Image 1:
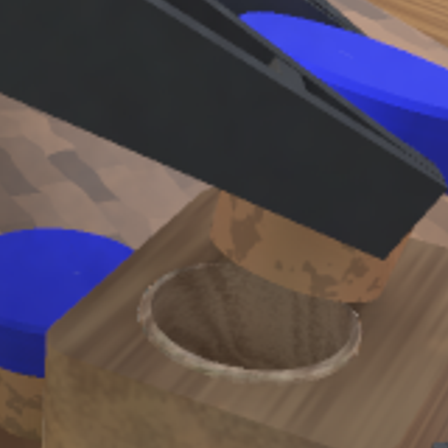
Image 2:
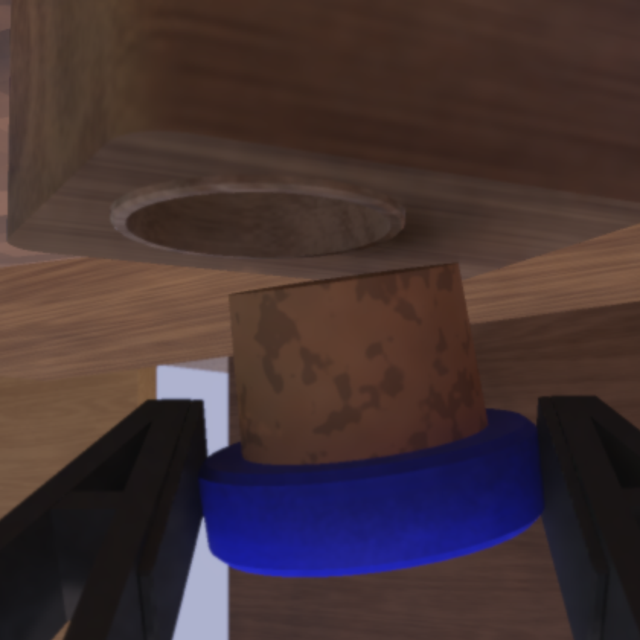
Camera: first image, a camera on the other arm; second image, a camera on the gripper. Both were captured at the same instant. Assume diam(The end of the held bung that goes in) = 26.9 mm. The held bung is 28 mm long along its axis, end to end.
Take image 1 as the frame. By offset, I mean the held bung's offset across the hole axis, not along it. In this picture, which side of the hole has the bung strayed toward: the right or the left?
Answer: It has strayed toward the right.

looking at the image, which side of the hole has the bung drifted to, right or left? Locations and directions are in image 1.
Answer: right

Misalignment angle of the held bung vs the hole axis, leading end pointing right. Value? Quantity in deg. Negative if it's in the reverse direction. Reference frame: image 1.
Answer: -11

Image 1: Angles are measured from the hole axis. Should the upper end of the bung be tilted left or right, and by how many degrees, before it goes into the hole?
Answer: Left, 11 degrees

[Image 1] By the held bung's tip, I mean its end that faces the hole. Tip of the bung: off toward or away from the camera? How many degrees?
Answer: Toward, 10°

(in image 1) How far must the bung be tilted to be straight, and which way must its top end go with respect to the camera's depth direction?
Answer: 10 degrees, top end toward the camera

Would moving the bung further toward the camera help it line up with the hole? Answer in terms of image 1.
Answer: Yes

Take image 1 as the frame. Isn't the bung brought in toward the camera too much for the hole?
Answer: No
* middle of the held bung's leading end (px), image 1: (295, 259)
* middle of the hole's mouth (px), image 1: (250, 314)
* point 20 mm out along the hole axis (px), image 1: (272, 177)
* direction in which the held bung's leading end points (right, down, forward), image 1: [-0.28, 0.83, 0.48]
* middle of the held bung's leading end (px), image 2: (343, 278)
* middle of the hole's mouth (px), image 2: (259, 228)
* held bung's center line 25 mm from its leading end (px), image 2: (373, 502)
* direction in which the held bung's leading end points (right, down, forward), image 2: [-0.14, -0.98, -0.14]
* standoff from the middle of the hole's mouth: 4 mm
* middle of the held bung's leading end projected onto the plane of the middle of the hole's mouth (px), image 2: (342, 242)
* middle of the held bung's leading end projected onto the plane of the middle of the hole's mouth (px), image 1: (291, 285)

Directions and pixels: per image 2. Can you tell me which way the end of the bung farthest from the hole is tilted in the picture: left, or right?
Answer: Right

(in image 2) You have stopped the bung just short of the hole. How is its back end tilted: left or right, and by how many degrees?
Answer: Right, 8°
